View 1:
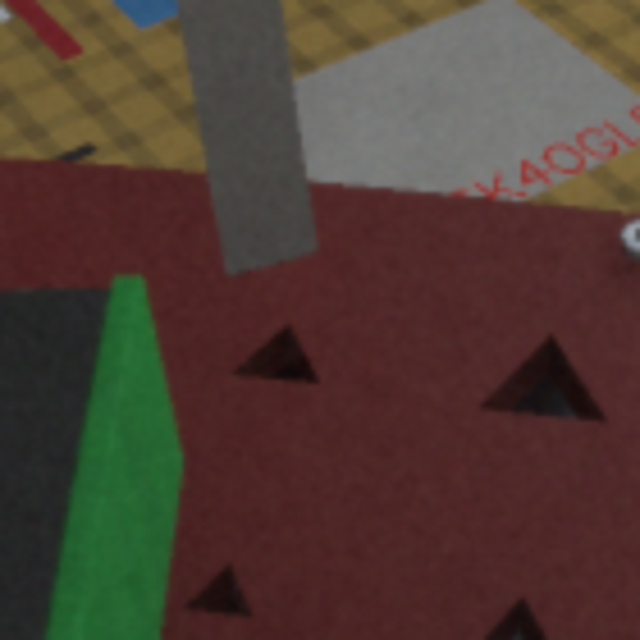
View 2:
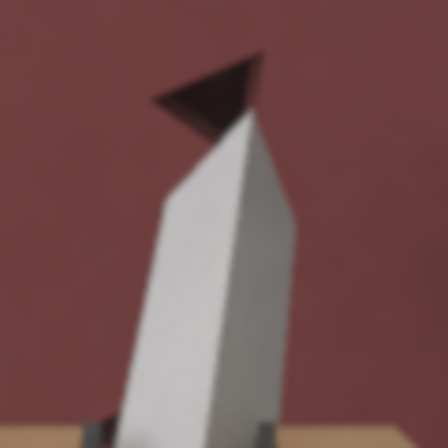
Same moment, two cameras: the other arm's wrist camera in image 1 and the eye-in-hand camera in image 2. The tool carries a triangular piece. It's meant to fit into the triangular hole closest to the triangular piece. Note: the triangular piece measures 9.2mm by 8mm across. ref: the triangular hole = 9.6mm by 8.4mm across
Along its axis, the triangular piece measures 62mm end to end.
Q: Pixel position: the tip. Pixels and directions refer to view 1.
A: (266, 253)
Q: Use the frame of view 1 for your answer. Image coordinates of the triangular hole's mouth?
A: (279, 360)
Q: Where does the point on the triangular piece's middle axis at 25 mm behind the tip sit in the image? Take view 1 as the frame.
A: (227, 24)
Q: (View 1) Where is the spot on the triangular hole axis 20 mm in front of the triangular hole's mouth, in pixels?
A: (270, 216)
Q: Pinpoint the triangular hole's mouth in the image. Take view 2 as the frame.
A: (220, 106)
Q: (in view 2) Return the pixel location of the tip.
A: (238, 176)
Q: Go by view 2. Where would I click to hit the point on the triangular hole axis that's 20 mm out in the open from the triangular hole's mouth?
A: (248, 190)
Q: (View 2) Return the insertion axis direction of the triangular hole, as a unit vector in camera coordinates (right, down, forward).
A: [-0.08, -0.28, 0.96]
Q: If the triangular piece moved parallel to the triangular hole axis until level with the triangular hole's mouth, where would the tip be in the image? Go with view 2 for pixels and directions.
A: (218, 114)
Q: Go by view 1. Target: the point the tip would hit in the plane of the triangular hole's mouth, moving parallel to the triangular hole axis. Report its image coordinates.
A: (273, 359)
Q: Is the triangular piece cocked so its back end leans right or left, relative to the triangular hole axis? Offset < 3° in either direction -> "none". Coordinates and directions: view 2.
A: left
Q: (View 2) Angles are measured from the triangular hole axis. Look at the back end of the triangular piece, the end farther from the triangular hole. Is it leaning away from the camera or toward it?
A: Away
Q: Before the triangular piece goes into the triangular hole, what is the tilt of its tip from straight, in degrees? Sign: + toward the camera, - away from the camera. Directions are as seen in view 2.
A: +3°
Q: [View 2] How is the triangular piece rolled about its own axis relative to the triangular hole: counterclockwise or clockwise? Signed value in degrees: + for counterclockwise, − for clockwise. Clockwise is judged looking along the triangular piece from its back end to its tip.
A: 27
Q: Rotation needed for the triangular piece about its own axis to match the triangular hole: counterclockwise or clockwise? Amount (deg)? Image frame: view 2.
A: clockwise, 27°
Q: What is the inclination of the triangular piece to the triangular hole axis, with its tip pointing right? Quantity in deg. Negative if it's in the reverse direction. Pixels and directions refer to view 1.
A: 5
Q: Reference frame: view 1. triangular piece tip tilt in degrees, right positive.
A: 5
